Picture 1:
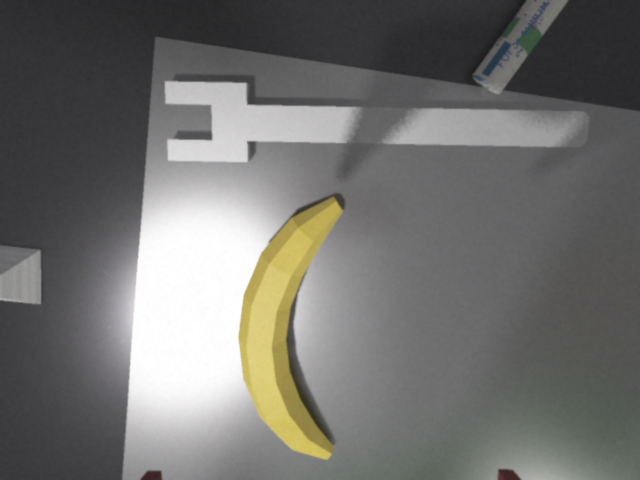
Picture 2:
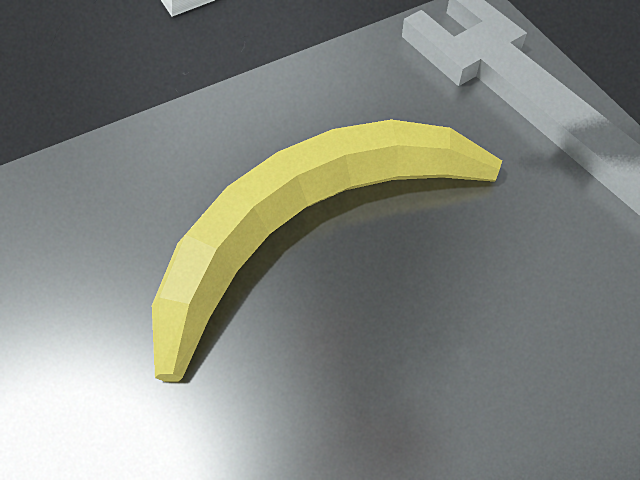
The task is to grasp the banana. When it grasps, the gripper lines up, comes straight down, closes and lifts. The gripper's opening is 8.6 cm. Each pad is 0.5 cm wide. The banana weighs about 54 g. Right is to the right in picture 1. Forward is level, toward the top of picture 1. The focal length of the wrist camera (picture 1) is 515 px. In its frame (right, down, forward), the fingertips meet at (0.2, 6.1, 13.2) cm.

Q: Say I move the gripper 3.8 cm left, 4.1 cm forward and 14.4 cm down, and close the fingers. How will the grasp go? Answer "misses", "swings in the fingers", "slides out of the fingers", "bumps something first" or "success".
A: slides out of the fingers

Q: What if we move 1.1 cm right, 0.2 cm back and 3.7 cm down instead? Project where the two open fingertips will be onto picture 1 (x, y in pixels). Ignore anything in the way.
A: (230, 408) and (493, 407)

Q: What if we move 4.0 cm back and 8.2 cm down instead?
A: (227, 433) and (428, 432)
